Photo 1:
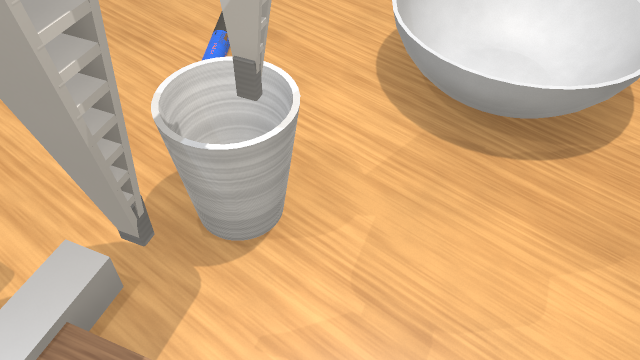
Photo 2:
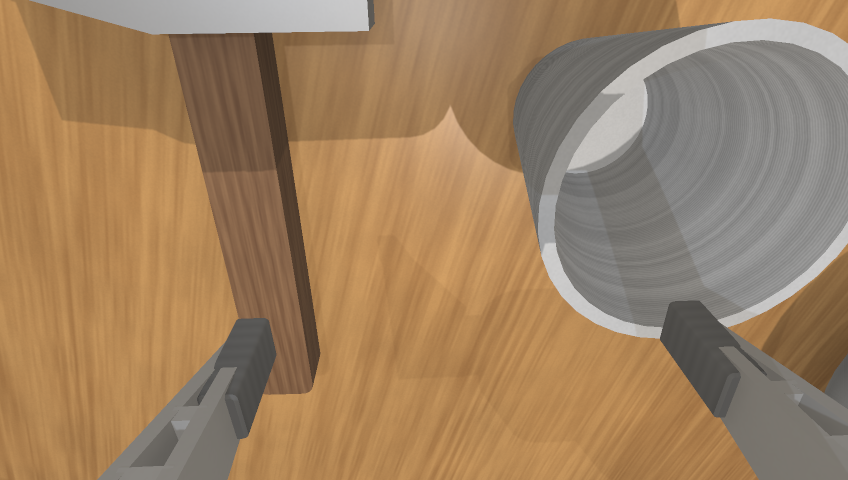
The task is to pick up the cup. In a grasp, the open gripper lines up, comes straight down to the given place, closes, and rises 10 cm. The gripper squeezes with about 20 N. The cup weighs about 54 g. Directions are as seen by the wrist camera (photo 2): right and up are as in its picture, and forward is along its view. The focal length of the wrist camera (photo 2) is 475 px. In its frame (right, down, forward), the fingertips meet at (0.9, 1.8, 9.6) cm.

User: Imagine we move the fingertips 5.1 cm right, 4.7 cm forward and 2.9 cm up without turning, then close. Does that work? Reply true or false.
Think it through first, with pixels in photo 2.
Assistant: Open fingertips: (491, 208) and (751, 198)
Their height above the table: 4.2 cm
Way in: clear.
The fingers overlap it by 3.9 cm from their tips.
Width at the pads: 6.4 cm
Once gripped, the pads press on it about 5° from head-on.
Weight: about 54 g
Center of mass: (625, 144), 1.7 cm horizontally from the middle of where it's gripped
The pads can hold that.
Answer: true
